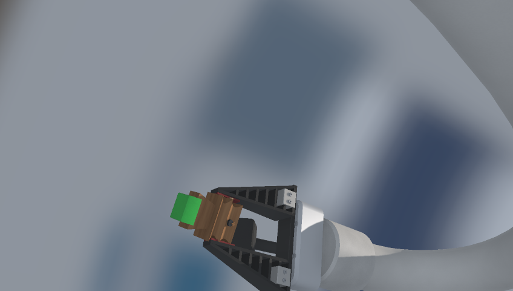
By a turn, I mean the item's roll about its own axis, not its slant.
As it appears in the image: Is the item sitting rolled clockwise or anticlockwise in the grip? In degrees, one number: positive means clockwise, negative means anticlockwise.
20
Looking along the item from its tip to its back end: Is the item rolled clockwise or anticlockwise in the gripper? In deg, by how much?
20 degrees clockwise
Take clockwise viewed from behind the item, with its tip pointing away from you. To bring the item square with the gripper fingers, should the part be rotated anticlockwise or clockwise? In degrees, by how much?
20 degrees clockwise
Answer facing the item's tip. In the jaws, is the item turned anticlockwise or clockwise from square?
clockwise
